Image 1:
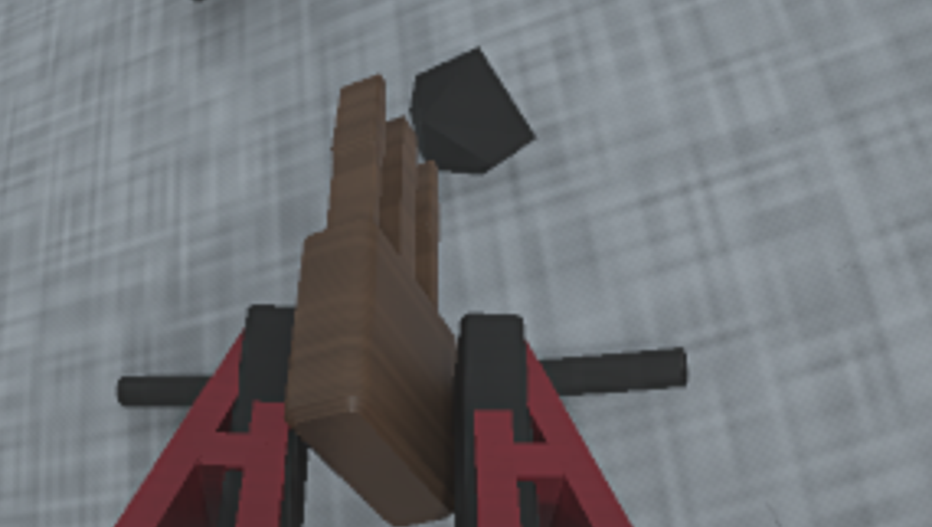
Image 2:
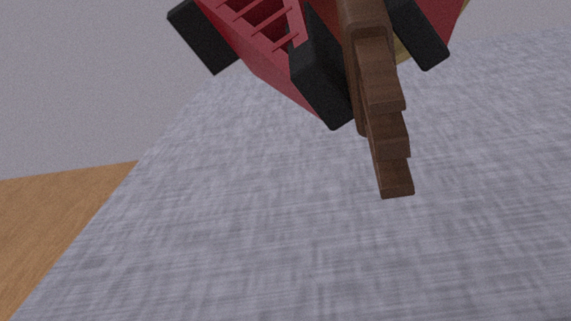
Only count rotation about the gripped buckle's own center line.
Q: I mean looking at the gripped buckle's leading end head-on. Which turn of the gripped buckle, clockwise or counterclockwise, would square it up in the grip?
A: Counterclockwise
